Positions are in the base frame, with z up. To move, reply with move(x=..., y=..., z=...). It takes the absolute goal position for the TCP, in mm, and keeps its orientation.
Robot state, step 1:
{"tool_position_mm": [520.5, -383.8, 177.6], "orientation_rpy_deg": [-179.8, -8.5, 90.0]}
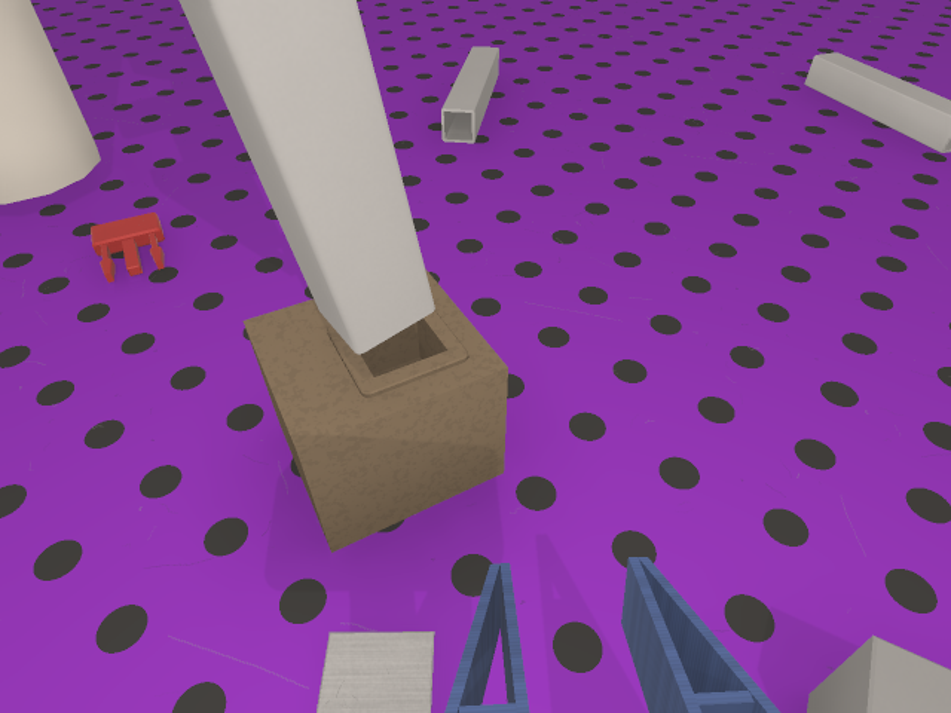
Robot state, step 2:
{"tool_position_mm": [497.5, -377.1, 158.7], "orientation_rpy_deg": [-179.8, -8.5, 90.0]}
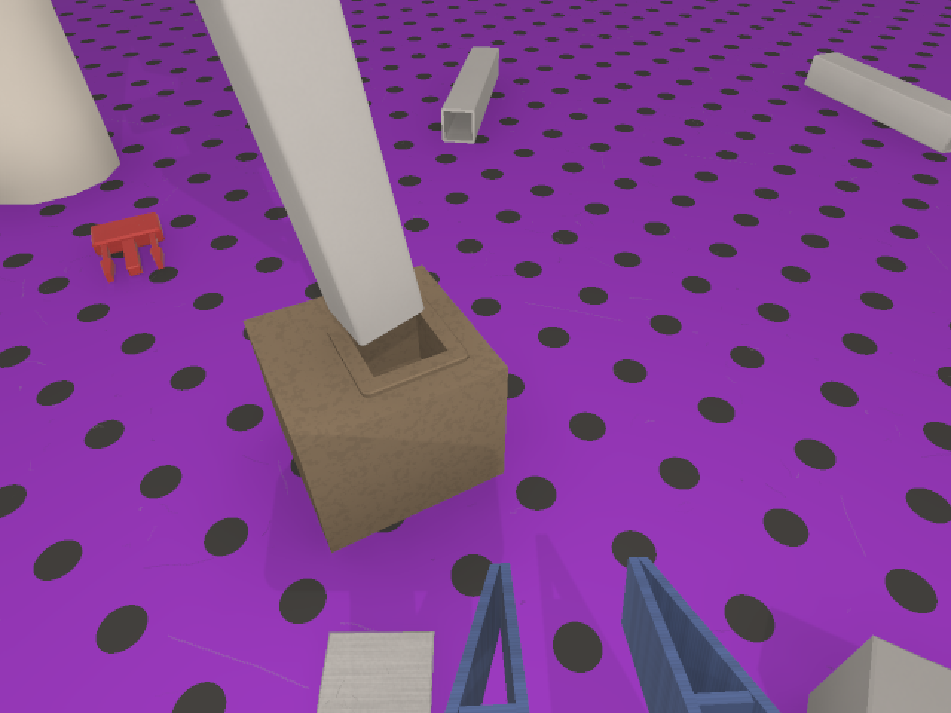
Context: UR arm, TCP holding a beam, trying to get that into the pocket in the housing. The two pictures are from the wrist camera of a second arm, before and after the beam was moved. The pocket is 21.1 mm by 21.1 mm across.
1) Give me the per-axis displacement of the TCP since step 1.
[-23.0, 6.7, -18.9]

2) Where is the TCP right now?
[497.5, -377.1, 158.7]

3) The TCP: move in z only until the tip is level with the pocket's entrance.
move(x=497.5, y=-377.1, z=151.5)
